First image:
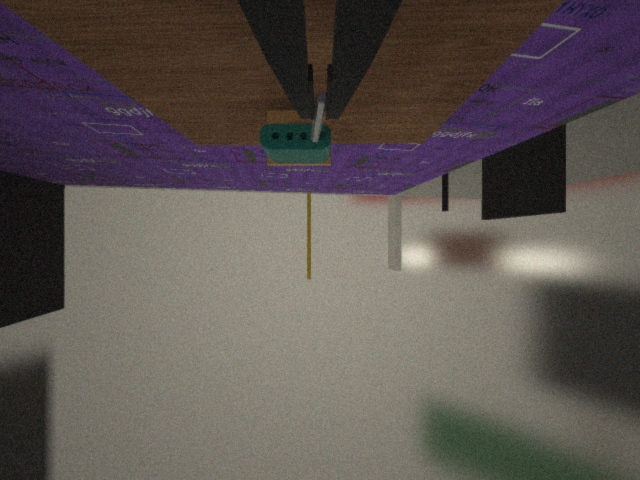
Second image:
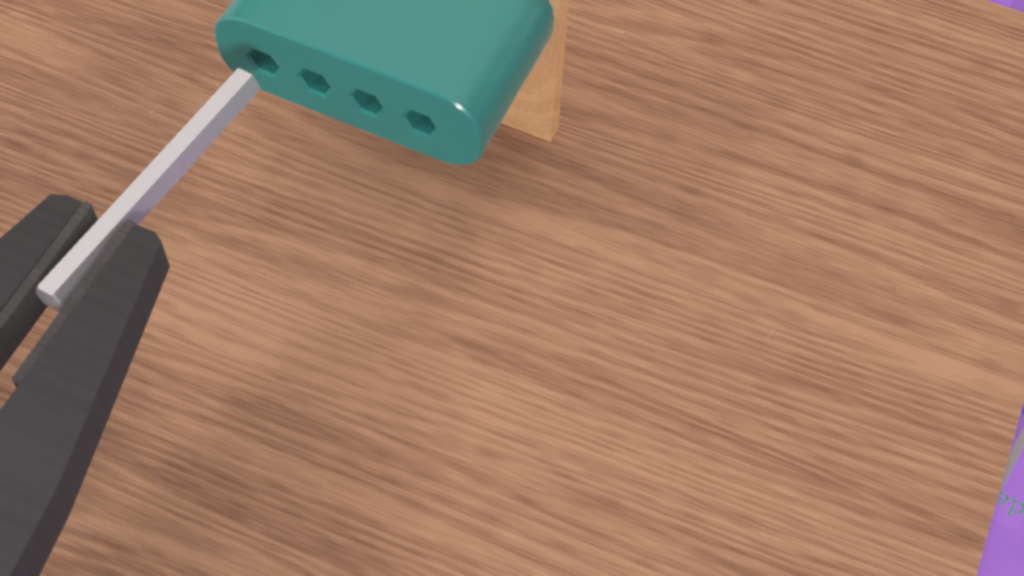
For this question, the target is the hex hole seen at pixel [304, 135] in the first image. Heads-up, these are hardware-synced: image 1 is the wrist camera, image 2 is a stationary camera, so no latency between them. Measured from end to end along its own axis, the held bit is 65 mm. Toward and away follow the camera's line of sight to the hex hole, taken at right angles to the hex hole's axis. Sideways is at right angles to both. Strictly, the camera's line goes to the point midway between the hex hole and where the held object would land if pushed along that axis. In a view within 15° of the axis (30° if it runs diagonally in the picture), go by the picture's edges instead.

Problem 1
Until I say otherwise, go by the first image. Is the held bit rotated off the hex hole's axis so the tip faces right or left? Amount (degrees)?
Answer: 5° left

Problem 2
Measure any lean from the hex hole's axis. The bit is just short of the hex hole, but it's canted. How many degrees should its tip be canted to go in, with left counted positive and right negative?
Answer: -5°

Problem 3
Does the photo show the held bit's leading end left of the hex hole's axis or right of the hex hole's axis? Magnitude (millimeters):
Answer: 9 mm right

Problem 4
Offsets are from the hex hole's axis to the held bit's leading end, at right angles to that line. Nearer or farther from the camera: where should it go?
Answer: farther

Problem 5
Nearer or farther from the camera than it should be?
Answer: nearer

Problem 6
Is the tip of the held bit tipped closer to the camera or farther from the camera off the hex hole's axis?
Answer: Farther

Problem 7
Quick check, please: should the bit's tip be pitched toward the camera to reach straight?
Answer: Yes

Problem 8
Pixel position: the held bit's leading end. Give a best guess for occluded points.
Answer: (314, 138)

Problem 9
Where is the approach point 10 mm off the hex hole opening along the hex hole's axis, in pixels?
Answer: (303, 130)

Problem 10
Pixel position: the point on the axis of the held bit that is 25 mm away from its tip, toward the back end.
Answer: (316, 126)

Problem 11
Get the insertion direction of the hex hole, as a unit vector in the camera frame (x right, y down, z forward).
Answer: [0.00, 0.00, 1.00]

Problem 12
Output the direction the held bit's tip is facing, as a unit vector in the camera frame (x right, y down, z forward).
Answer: [-0.08, -0.05, 0.99]

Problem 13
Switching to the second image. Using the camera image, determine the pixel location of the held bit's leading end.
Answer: (248, 80)

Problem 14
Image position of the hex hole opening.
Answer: (314, 83)

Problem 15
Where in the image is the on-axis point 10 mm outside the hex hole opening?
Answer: (291, 116)

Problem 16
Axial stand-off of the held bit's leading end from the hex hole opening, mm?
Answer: 10 mm

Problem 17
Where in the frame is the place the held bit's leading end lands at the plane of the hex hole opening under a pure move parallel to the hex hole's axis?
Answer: (271, 47)

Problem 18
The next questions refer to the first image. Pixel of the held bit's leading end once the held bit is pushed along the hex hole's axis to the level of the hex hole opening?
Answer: (314, 143)

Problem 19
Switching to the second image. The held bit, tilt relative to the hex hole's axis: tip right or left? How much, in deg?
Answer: 6° right

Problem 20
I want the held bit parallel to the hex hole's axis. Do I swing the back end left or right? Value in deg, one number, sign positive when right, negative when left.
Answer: +6
